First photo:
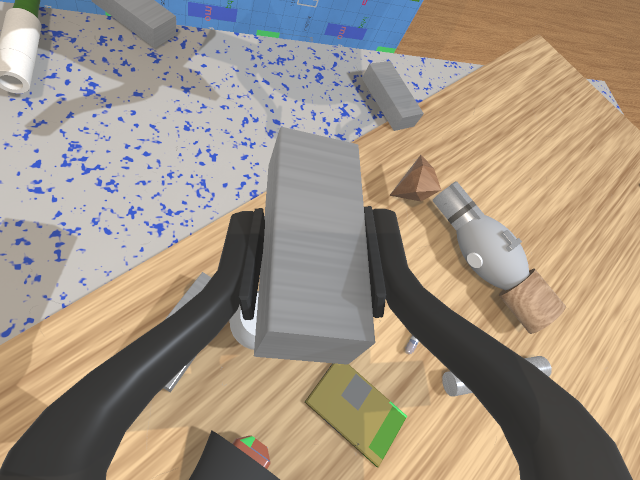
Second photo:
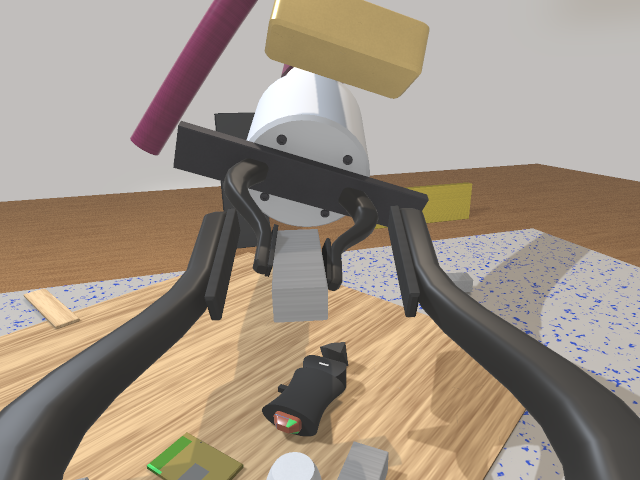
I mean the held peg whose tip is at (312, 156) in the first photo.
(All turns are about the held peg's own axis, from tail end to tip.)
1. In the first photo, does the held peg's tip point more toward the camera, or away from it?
away
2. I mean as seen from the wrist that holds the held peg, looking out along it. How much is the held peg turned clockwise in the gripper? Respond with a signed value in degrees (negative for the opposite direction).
18
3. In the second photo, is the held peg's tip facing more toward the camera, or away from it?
toward
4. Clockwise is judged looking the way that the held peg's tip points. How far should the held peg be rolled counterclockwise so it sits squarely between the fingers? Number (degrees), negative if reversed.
18
